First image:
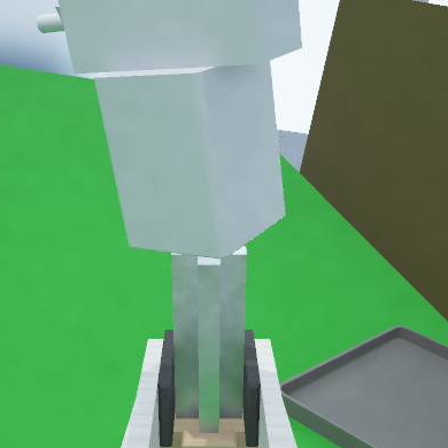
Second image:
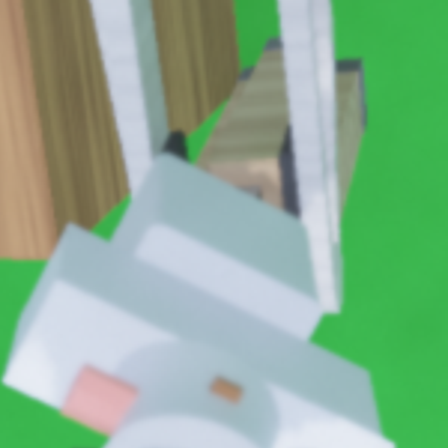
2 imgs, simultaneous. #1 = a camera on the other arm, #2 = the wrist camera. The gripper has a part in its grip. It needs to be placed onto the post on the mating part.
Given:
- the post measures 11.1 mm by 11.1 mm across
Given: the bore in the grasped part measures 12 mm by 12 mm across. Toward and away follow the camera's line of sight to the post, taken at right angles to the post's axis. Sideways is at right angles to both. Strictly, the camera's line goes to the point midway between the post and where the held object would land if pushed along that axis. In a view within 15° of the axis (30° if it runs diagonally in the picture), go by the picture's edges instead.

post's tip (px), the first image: (209,250)
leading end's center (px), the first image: (208,231)
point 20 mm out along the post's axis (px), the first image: (209,112)
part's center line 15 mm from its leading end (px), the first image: (190,117)
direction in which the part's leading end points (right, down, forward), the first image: [0.14, 0.87, 0.46]
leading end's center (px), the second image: (196,260)
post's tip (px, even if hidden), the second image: (215,327)
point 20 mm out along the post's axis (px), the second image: (184,408)
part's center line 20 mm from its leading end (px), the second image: (195,337)
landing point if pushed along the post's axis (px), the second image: (206,239)
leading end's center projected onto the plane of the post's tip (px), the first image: (208,275)
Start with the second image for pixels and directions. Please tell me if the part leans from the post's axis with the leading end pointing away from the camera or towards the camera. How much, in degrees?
3 degrees away
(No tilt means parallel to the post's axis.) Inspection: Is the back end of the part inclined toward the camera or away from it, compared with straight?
The back end is inclined 3° toward the camera.
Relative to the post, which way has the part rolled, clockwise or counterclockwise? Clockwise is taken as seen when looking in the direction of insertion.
clockwise
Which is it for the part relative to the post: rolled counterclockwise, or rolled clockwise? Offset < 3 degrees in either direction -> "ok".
clockwise
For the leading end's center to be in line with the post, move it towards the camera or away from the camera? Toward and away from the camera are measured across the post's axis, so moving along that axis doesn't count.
away
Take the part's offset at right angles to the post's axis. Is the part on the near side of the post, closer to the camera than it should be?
Yes
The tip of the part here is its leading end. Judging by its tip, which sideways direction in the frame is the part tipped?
Left
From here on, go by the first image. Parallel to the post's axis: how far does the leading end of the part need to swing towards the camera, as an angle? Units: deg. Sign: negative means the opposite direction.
-1
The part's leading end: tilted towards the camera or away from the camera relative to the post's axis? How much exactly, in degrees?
1 degree towards
